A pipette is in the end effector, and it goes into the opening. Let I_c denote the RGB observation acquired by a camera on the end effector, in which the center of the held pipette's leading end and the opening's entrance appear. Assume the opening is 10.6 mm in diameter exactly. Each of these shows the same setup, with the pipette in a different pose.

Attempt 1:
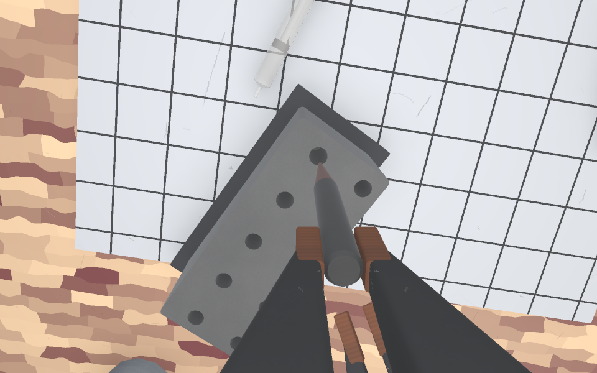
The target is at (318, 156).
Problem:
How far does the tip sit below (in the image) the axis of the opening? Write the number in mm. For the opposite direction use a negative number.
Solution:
0
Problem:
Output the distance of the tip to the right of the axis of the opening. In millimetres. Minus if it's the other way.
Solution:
0

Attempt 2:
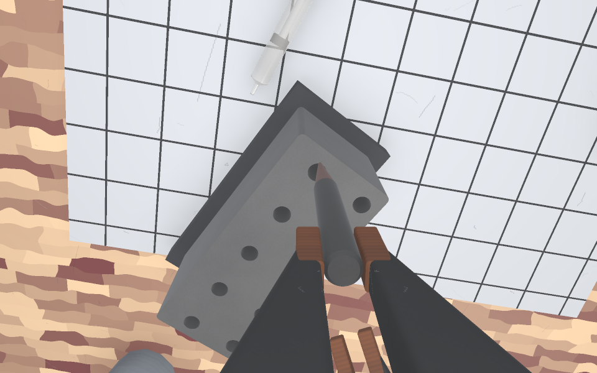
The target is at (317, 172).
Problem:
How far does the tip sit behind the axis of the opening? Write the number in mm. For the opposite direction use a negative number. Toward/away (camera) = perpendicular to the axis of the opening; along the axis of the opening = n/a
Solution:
-8
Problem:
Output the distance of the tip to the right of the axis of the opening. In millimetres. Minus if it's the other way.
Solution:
2

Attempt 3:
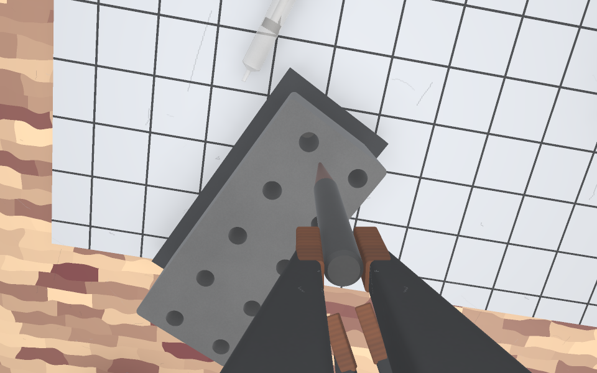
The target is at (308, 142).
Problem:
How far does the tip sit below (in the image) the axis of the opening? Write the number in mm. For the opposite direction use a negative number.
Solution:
12
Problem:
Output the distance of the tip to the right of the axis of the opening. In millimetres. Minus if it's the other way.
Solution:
6

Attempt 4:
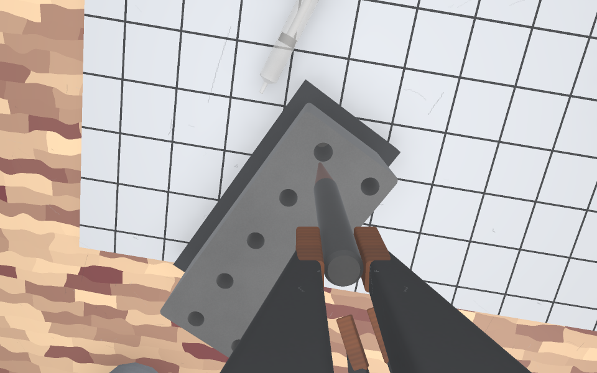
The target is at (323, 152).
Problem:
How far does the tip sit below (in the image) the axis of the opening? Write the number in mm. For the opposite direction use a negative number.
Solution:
4
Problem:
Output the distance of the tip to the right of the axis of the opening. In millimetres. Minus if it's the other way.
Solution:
-2
